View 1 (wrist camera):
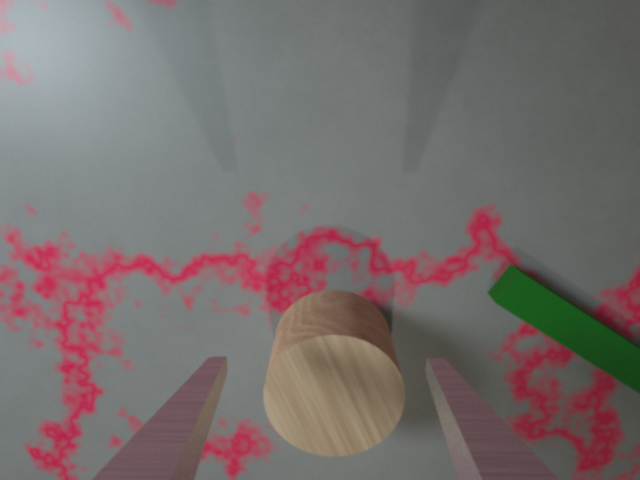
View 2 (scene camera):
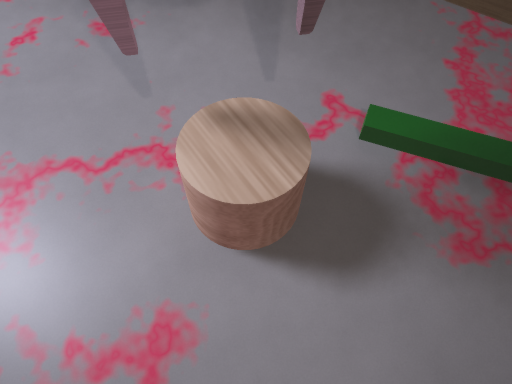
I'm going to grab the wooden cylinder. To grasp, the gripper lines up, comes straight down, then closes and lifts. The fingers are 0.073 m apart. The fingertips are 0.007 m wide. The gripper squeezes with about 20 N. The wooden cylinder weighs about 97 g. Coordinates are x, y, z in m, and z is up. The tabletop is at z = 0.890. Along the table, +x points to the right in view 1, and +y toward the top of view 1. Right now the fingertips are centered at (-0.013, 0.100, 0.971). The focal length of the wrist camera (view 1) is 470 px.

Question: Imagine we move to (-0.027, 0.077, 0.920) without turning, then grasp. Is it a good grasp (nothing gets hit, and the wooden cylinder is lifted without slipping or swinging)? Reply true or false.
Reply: false
